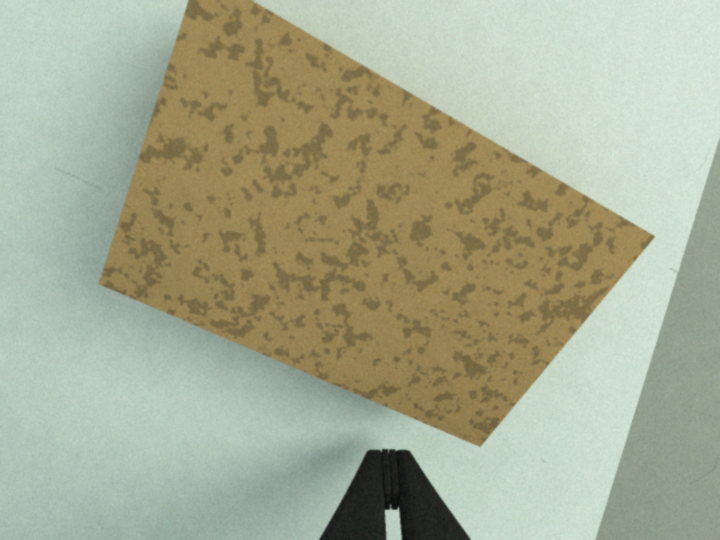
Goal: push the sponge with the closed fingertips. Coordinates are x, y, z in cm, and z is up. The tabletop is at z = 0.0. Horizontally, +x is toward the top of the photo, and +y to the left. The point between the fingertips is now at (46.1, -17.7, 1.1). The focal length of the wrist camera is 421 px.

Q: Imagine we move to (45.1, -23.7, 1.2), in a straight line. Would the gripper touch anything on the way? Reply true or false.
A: false
